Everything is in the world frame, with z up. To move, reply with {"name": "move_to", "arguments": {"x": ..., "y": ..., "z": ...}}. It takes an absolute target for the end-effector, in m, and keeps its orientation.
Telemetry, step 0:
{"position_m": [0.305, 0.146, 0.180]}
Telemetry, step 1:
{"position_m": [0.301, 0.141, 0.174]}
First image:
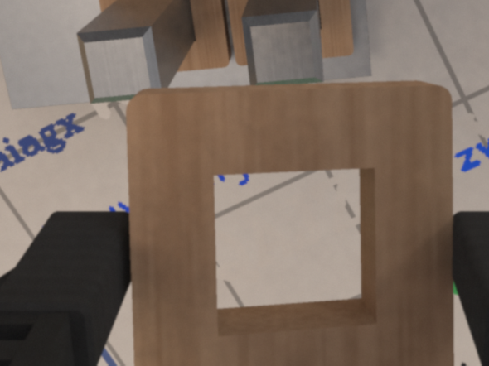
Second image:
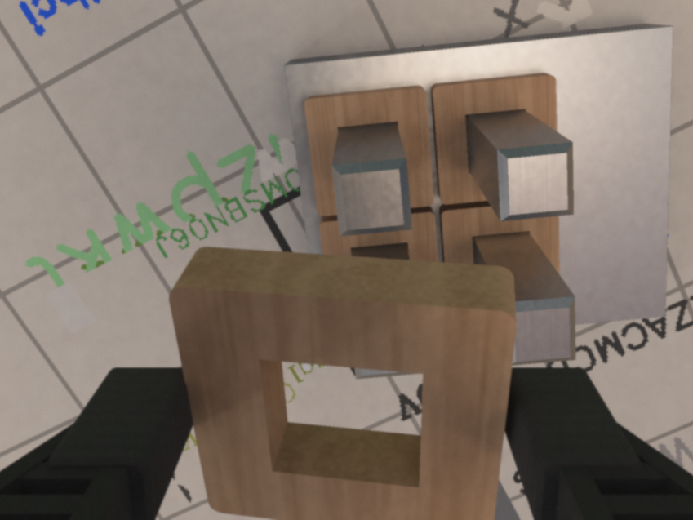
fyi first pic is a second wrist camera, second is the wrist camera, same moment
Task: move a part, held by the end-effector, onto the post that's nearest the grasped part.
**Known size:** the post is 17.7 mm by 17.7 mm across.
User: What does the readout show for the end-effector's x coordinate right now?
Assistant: 0.301 m
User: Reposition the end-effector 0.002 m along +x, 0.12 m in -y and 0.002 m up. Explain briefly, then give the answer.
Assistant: Now at [0.301, 0.141, 0.174]
Move by [0.002, -0.120, 0.002]
x: 0.301 + 0.002 = 0.303
y: 0.141 - 0.120 = 0.021
z: 0.174 + 0.002 = 0.176
Answer: {"name": "move_to", "arguments": {"x": 0.303, "y": 0.021, "z": 0.176}}
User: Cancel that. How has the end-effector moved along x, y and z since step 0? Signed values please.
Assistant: [-0.004, -0.005, -0.006]
